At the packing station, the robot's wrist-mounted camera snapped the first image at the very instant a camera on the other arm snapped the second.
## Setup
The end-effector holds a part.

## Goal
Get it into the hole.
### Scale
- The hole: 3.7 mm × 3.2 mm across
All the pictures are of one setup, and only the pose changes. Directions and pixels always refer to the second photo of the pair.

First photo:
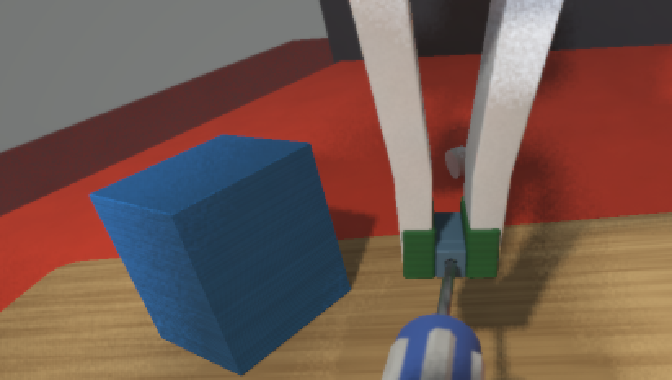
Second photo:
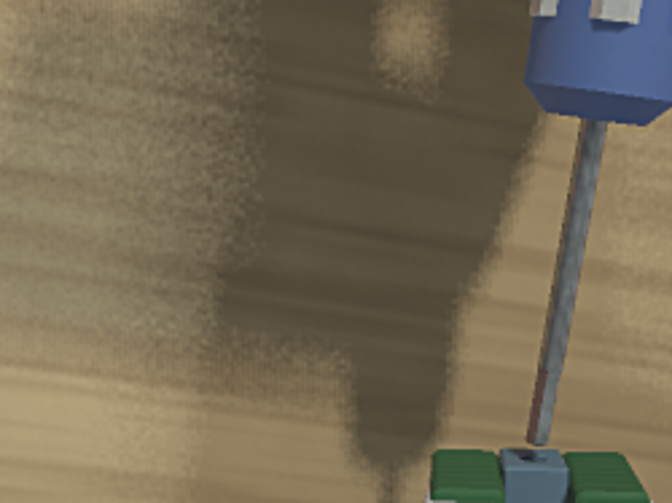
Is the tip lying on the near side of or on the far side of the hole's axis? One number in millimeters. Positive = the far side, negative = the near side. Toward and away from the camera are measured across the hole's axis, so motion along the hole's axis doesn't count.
-1.5

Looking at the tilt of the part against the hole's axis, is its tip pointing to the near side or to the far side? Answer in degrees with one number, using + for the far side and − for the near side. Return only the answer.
6

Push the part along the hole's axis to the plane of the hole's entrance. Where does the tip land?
(536, 461)

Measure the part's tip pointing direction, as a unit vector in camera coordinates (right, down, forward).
[-0.13, 0.96, 0.25]

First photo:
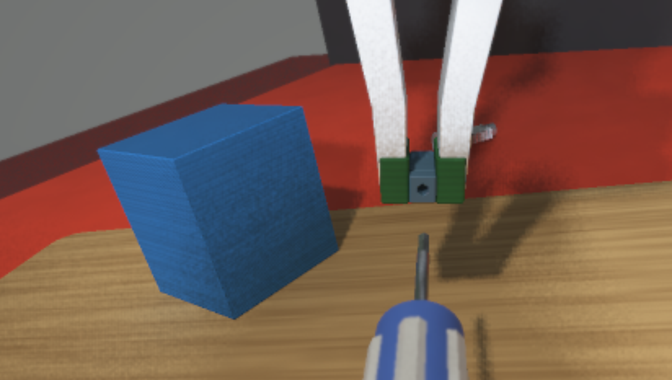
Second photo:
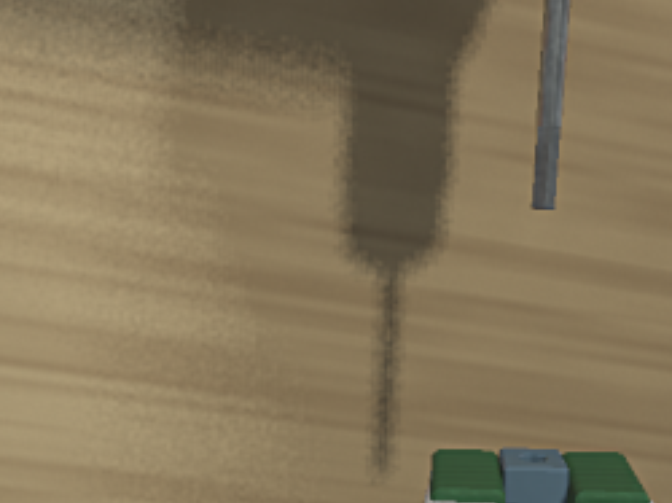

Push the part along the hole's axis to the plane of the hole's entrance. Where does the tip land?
(534, 457)

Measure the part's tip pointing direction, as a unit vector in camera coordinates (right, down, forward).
[-0.05, 0.99, 0.13]

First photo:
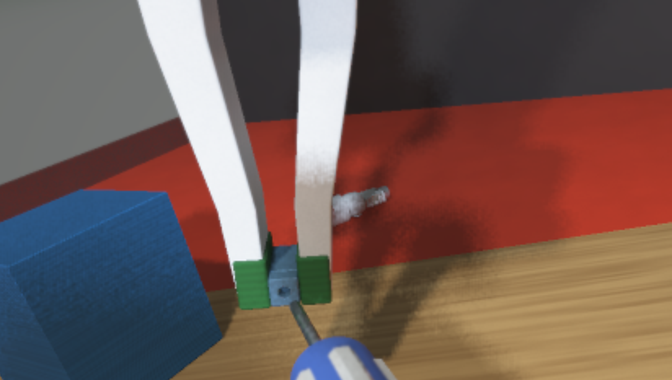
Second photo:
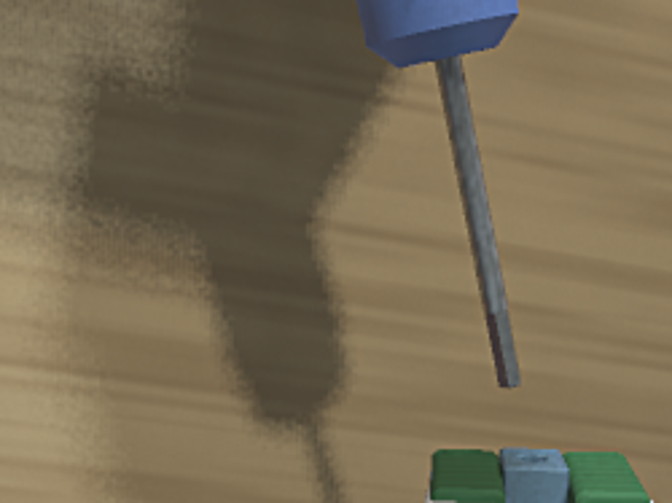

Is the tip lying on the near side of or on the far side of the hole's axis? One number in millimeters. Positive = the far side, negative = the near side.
-1.5

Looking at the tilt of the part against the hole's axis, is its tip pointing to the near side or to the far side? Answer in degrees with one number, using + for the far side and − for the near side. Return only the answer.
10

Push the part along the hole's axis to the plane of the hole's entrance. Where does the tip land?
(508, 459)

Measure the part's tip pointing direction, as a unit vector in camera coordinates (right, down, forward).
[0.20, 0.94, 0.26]
